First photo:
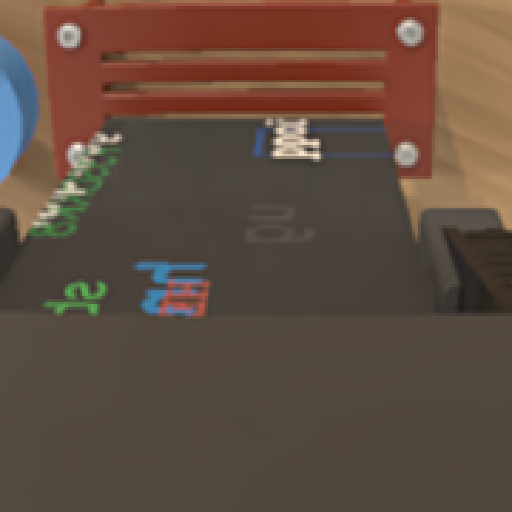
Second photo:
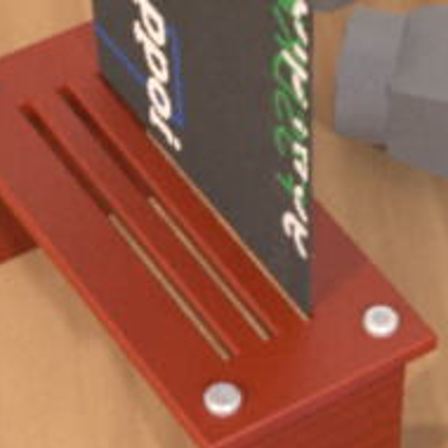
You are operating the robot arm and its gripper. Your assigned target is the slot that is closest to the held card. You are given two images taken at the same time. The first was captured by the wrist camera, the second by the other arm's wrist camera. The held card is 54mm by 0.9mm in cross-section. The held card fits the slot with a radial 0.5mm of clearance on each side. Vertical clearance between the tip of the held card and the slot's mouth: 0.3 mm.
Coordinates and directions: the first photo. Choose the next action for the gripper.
It's lined up and straight, so guide it straight in.

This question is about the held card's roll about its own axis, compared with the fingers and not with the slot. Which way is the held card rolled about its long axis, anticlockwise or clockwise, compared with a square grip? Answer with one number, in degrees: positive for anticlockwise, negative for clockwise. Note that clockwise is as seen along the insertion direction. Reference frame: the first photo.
0
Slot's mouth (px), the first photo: (243, 119)
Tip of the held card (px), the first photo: (243, 119)
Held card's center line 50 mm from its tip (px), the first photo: (220, 219)
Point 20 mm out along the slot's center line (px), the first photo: (236, 151)
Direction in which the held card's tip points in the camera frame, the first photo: [0.00, -0.37, 0.93]
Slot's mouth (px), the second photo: (201, 187)
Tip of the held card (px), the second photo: (201, 186)
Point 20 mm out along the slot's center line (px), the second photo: (194, 75)
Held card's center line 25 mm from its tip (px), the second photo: (192, 42)
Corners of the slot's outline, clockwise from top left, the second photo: (96, 73), (107, 68), (314, 311), (302, 316)
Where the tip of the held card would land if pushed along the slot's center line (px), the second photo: (201, 187)
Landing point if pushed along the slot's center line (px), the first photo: (243, 119)
